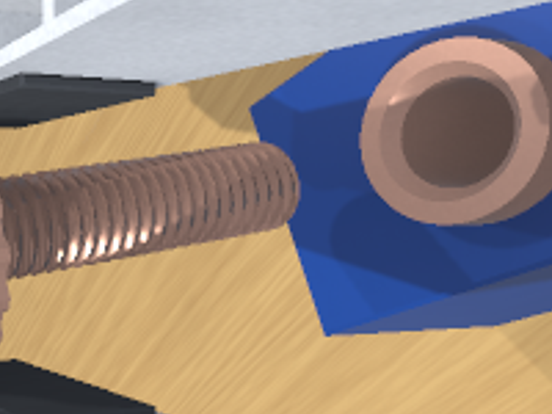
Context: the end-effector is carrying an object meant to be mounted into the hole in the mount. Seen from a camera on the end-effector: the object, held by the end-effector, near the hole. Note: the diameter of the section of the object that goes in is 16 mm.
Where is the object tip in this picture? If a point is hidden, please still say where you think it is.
(264, 185)
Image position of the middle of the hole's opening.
(444, 132)
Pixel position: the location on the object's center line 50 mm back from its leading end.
(10, 227)
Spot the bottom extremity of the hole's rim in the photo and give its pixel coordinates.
(438, 188)
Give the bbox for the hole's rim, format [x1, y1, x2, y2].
[391, 75, 504, 188]
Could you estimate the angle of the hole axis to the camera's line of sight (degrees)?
36°
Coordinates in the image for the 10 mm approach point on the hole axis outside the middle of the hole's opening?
(393, 129)
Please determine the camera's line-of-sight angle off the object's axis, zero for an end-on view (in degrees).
45°
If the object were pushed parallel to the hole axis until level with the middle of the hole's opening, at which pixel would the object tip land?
(299, 186)
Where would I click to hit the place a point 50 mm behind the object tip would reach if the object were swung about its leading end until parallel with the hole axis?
(5, 180)
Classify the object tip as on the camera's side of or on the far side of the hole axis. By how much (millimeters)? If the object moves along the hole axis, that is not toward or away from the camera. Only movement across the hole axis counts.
Far side, 24.5 mm
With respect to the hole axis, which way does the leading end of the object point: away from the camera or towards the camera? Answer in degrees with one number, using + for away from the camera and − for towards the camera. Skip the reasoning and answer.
1
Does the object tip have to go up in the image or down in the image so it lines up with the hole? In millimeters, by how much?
Up, 9.4 mm
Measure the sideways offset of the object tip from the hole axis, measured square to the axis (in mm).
26.3 mm
